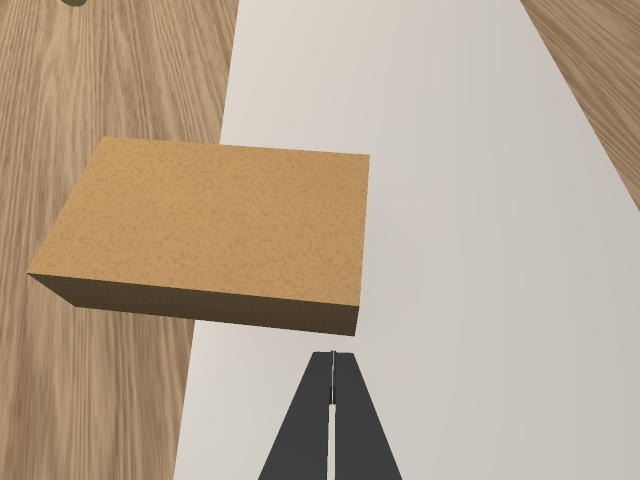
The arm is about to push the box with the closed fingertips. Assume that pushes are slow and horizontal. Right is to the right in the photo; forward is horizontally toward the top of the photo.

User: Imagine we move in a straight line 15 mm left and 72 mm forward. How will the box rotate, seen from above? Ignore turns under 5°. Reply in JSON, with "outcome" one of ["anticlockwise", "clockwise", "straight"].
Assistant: {"outcome": "anticlockwise"}
